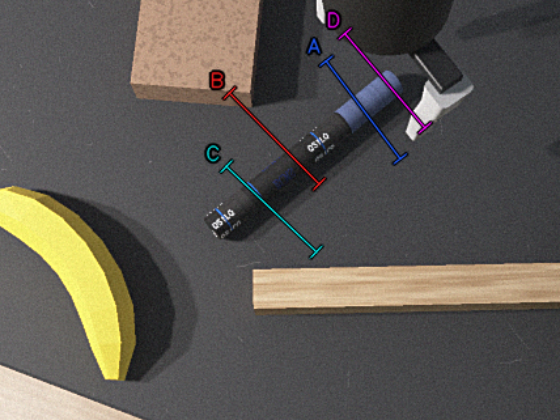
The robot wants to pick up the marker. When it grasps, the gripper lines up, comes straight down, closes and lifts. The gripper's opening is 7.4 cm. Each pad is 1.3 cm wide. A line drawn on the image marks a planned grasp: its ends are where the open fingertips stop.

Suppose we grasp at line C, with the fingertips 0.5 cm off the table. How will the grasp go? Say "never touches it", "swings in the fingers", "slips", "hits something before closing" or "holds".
holds
